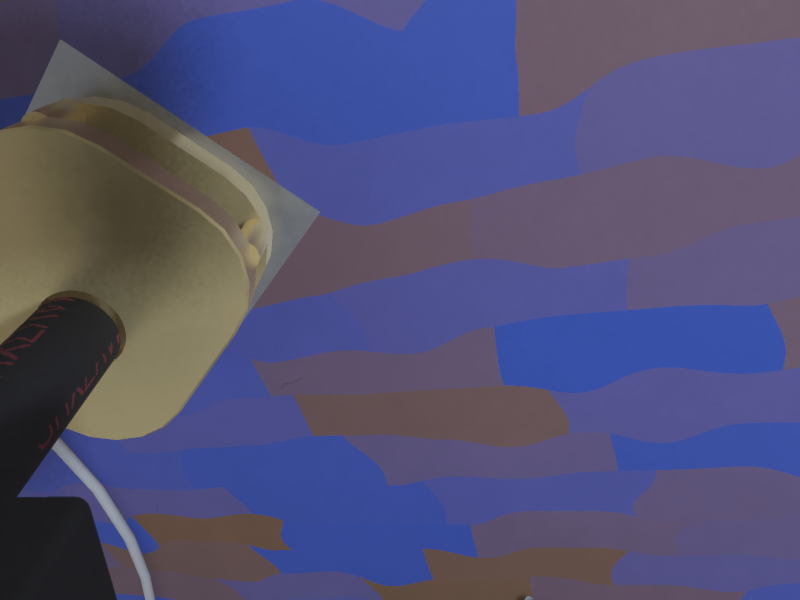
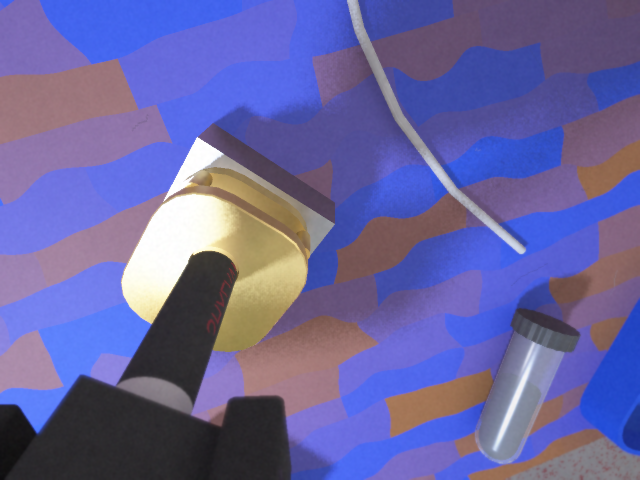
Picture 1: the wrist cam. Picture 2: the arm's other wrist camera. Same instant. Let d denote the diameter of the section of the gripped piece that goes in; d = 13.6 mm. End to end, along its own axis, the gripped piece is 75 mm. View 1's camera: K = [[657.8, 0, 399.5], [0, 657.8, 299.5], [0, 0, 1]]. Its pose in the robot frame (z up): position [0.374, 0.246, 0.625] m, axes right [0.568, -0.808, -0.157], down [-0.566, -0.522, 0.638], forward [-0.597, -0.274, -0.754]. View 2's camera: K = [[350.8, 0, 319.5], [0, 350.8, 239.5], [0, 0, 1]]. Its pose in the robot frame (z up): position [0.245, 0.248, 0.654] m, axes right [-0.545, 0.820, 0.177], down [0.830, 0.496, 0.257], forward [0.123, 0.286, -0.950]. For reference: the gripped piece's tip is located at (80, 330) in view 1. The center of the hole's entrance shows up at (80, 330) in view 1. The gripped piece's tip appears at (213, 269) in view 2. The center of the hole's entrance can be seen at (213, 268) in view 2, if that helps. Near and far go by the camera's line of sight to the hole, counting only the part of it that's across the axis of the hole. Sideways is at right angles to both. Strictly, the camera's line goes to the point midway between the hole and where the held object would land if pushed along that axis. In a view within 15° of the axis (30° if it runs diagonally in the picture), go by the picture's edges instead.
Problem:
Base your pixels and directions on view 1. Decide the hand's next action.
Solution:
It's lined up and straight, so slide it straight in.
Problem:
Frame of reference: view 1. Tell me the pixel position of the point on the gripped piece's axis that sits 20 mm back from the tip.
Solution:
(16, 405)
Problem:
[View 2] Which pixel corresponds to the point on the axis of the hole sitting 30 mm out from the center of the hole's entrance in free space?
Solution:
(177, 348)
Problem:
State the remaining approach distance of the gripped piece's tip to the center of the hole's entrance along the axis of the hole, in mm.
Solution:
0.2 mm
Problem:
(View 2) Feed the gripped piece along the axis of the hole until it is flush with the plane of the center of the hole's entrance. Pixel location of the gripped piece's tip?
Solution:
(213, 268)
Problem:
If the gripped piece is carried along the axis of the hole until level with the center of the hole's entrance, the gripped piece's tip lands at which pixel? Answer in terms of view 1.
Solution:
(80, 330)
